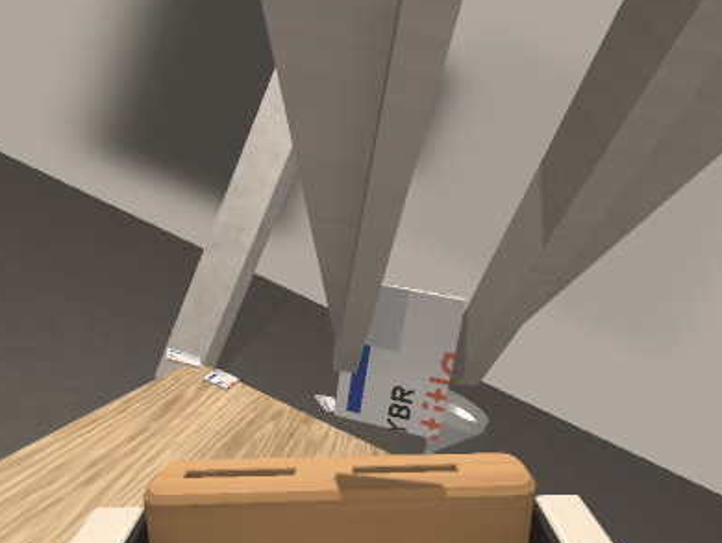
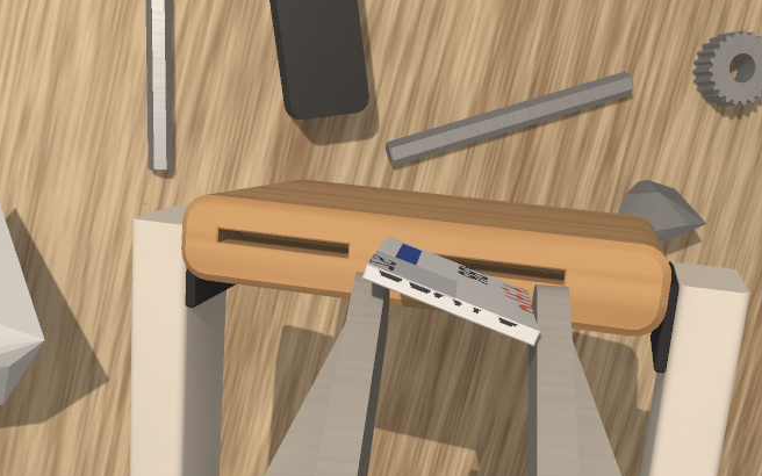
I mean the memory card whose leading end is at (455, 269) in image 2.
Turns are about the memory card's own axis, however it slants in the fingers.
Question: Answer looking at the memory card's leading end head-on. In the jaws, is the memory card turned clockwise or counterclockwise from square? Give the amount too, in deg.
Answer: counterclockwise, 18°
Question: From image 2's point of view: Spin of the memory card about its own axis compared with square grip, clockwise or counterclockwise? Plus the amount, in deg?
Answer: clockwise, 18°
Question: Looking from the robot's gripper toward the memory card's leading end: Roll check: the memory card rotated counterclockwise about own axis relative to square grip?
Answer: no
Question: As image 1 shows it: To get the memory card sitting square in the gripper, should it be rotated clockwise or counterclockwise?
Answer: counterclockwise
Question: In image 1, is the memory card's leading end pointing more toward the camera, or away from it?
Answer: away
